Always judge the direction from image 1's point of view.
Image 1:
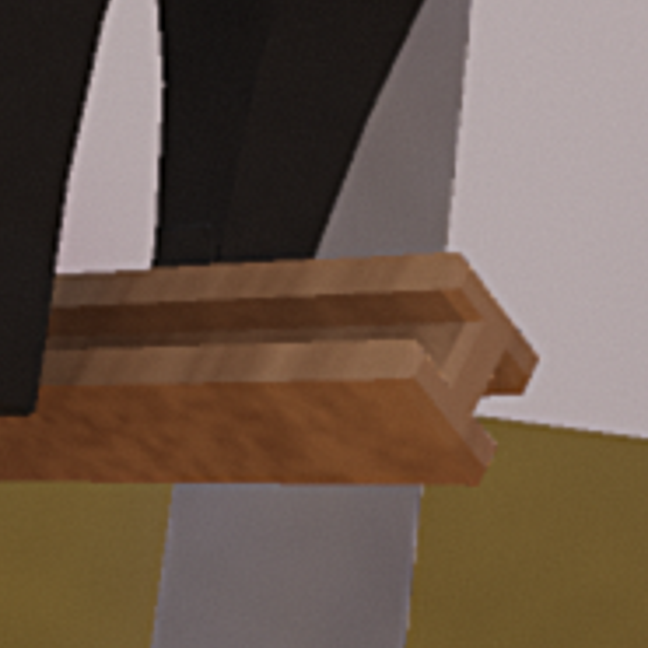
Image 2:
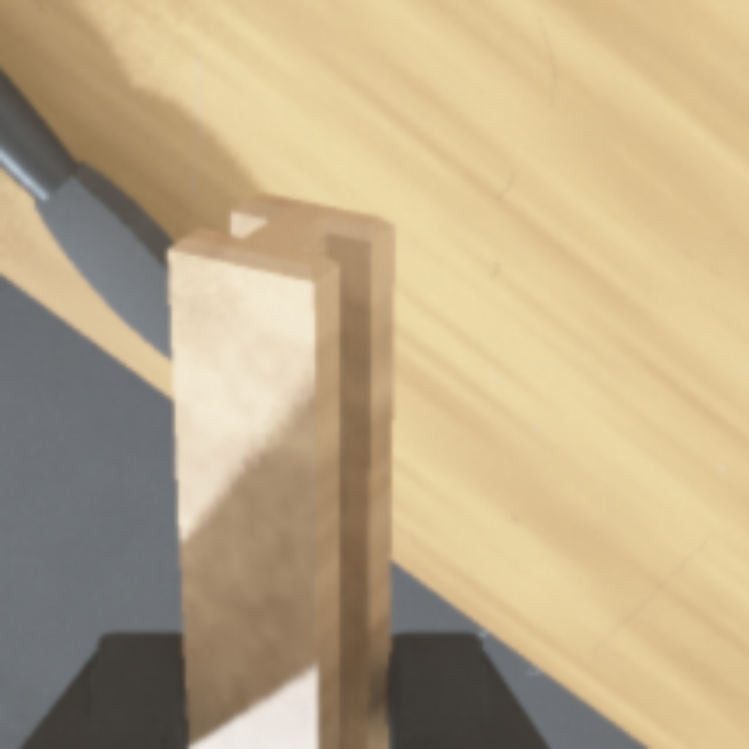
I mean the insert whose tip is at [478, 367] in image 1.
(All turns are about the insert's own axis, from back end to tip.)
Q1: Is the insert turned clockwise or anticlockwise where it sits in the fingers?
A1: Clockwise

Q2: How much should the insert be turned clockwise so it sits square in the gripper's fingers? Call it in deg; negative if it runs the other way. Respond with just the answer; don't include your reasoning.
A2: -29
